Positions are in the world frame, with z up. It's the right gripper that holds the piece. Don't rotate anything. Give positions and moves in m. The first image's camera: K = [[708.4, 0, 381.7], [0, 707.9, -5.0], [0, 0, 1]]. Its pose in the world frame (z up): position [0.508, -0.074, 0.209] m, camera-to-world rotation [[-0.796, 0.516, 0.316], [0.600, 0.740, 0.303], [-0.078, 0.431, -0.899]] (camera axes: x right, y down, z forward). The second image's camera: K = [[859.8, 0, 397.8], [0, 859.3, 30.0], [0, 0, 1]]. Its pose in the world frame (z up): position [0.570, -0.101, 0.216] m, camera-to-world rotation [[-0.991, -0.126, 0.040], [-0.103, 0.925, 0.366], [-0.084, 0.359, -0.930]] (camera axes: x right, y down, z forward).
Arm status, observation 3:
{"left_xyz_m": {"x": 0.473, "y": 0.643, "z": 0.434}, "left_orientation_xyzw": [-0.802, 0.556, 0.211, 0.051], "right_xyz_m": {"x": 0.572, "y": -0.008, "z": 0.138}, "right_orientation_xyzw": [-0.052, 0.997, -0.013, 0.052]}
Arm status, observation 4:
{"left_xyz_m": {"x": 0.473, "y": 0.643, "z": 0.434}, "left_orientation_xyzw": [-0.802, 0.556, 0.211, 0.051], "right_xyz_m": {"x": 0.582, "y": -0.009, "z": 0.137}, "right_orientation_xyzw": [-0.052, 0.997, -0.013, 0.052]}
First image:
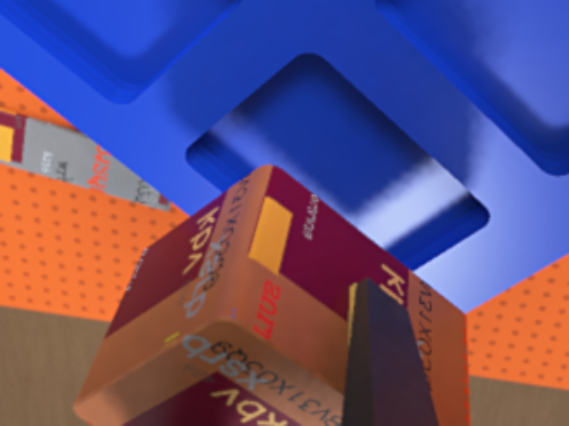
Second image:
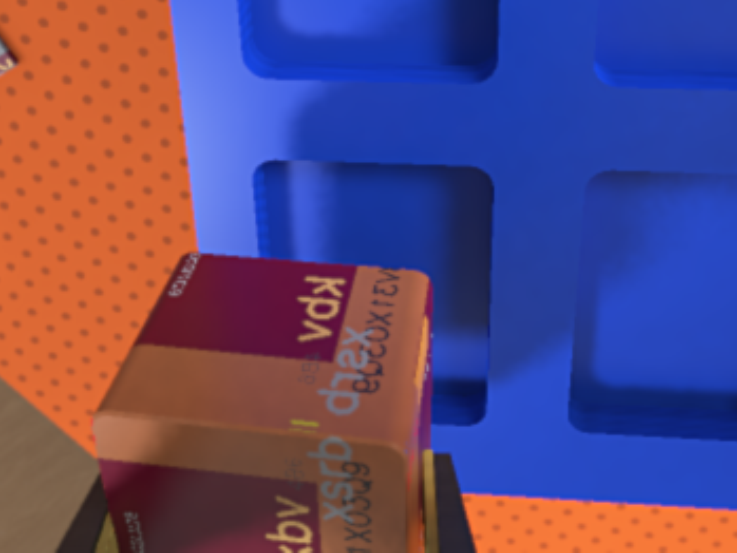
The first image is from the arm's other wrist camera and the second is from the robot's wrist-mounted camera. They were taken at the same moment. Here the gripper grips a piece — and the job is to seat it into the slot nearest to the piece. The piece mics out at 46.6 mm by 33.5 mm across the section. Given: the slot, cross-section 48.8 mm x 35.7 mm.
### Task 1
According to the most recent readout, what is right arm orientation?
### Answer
[-0.052, 0.997, -0.013, 0.052]

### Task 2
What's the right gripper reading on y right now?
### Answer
-0.009

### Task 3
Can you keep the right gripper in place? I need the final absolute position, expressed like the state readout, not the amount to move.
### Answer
{"x": 0.582, "y": -0.009, "z": 0.137}
